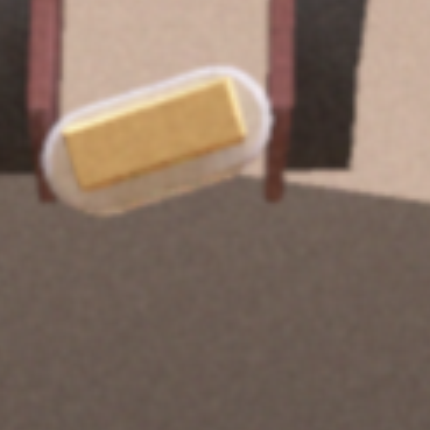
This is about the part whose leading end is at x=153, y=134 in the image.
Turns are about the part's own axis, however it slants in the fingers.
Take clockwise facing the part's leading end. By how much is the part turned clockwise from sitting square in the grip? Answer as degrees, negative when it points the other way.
-18

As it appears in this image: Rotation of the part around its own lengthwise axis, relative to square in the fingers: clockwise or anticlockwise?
Anticlockwise

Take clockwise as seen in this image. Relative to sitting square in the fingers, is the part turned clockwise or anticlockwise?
Anticlockwise

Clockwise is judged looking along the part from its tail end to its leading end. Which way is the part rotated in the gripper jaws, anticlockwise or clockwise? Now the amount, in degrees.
18 degrees clockwise
